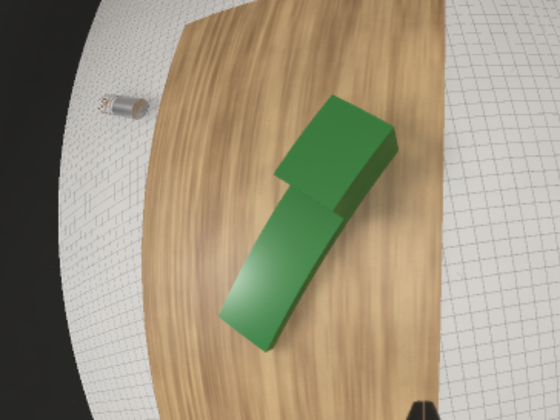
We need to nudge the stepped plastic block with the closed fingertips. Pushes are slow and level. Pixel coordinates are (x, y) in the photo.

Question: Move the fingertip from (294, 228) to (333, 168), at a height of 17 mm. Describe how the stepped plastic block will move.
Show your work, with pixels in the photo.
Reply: In the photo, it goes mostly up.
The center of mass is at (315, 200).
The push's line passes through the center of mass.
Pushing up, through the center of mass, slides it with almost no turn.
Answer: It slides along with almost no turn.
